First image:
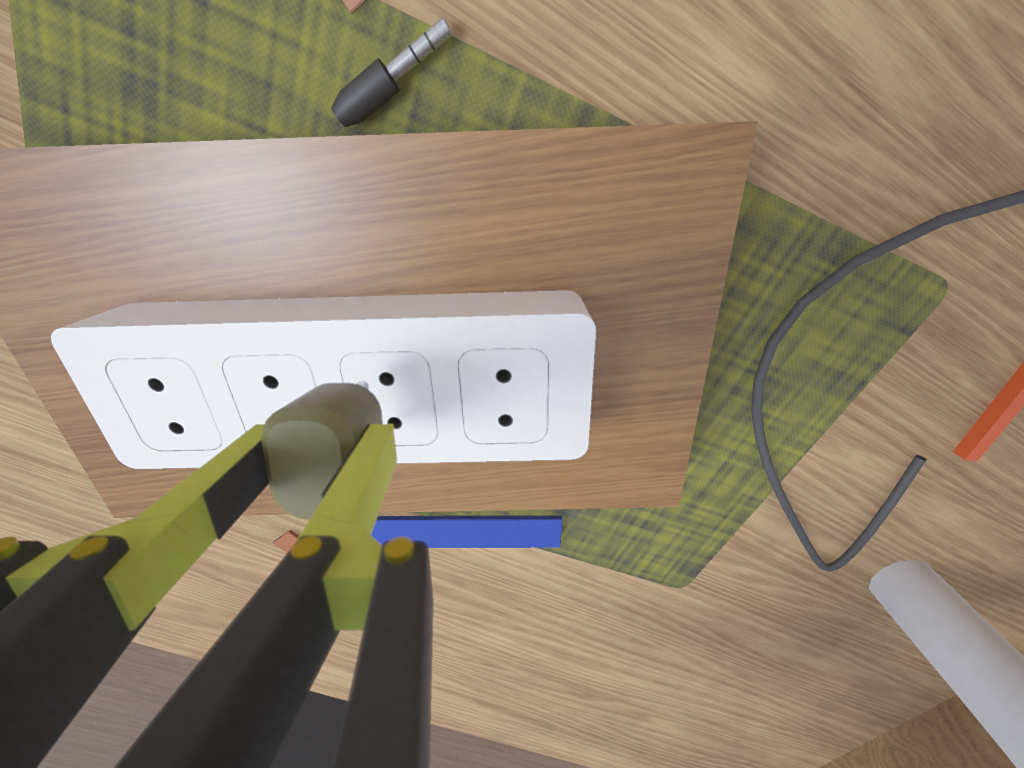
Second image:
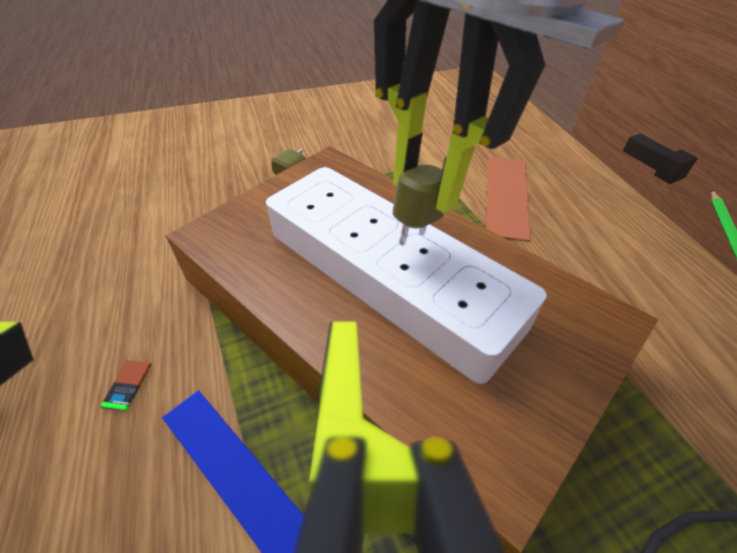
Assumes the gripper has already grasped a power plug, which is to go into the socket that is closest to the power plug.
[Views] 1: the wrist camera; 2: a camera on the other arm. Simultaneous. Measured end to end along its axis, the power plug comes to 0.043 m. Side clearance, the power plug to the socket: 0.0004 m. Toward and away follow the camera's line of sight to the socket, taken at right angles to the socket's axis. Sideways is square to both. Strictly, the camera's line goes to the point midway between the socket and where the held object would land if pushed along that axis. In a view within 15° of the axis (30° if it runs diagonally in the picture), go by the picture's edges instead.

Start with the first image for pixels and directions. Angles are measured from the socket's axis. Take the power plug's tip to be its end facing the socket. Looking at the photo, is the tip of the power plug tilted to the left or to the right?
To the right.

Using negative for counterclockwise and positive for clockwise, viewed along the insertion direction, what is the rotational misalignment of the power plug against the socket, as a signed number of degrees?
+2°

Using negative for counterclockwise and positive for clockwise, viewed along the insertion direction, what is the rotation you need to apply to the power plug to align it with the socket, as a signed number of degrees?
-2°

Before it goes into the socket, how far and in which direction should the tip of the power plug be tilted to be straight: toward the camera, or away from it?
10° toward the camera

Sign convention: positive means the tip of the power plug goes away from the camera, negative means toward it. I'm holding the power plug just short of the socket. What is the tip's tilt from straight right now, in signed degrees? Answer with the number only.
10

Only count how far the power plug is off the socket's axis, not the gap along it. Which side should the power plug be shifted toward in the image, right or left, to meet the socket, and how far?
Right, 5.9 mm

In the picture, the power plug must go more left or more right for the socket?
More right

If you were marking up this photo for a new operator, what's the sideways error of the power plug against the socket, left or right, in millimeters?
Left, 5.9 mm
